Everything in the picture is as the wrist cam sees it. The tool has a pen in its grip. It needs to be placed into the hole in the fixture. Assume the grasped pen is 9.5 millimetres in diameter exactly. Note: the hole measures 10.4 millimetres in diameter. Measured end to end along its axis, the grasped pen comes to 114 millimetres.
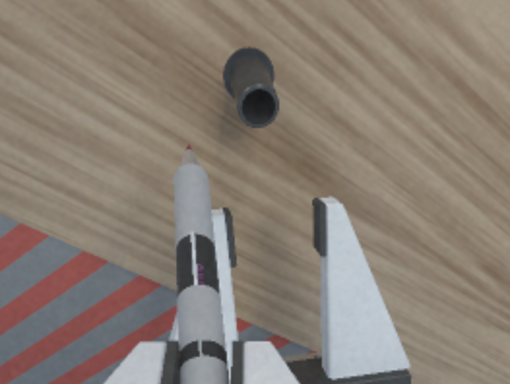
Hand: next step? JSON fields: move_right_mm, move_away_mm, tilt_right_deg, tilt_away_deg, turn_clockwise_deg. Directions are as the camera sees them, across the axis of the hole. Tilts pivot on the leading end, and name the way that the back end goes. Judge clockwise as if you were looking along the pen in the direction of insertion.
{"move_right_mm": 23.1, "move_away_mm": -3.0, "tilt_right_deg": 1, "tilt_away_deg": 0, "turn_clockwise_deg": 0}
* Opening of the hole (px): [258, 107]
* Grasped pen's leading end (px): [188, 146]
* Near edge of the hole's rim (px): [255, 89]
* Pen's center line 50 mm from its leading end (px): [195, 244]
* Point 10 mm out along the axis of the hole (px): [263, 122]
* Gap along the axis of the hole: 8 mm
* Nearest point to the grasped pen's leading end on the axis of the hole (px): [262, 119]
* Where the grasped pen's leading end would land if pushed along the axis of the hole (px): [187, 133]
